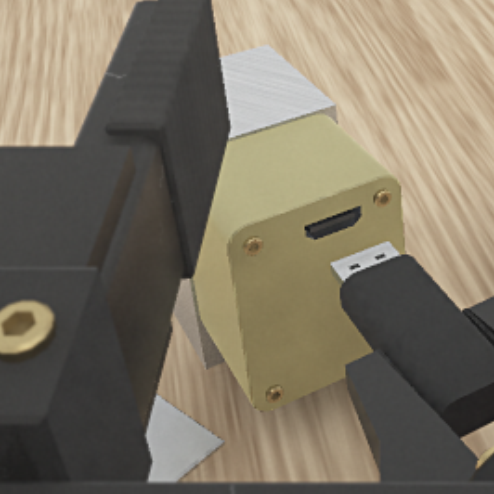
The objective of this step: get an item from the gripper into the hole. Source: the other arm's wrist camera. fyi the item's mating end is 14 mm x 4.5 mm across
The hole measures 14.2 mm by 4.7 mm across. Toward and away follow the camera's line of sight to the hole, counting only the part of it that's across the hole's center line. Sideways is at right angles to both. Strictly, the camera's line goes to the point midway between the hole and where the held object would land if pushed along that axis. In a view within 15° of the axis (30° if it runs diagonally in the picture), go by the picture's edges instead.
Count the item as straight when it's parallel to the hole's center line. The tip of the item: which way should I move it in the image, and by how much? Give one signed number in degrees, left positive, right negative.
2°
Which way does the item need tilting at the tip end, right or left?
Left
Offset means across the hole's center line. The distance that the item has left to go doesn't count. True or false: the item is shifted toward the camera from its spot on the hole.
False
